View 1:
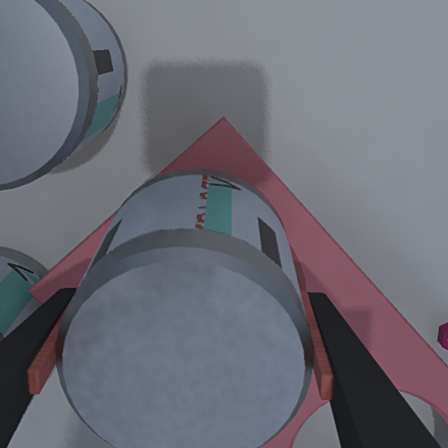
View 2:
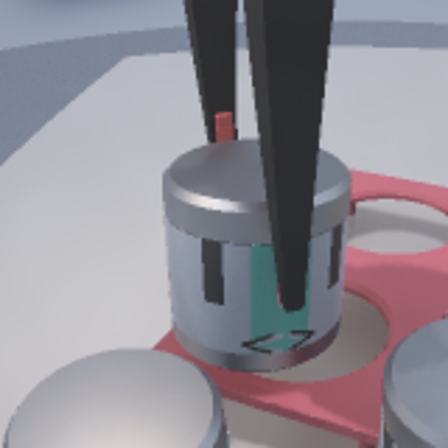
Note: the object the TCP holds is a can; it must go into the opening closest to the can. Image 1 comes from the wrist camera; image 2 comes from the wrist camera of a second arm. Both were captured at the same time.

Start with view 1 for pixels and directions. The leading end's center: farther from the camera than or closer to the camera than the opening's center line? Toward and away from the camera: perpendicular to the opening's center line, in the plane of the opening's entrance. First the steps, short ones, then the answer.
View 1: leading end at [198, 251], opening at [210, 296]
View 2: leading end at [256, 324], opening at [305, 322]
Let g be the gap along the axis, d the offset away from view 1's camera, and s the offset to the right in view 1
s ≈ -5.2 mm
In view 1 it looks -12.8 mm out along the axis: 0.44 g + 0.9 d + 0.03 s = -12.8
In view 2 it looks 0.2 mm out along the axis: 0.81 g + 0.14 d + 0.57 s = 0.2
Solving: g = 6.9 mm, d = -17.4 mm
=> closer
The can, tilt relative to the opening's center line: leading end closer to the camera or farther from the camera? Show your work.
Leading end at [198, 251]
50 mm back along its center line: [185, 357]
If it were straight, that would be at [184, 340]
The difference has a component of 17.5 px farther from the camera
At about 4.29 px/mm, that's 17.5 / 4.29 = 4.1 mm
Its back end leans asin(4.1 / 50) = 5° that way, so its leading end points closer to the camera
=> closer
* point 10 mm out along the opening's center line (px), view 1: [208, 311]
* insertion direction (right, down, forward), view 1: [0.01, -0.21, 0.98]
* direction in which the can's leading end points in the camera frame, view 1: [0.01, -0.29, 0.96]
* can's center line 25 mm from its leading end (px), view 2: [256, 256]
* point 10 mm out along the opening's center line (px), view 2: [304, 298]
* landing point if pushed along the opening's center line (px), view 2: [258, 341]
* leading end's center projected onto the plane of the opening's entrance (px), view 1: [199, 243]
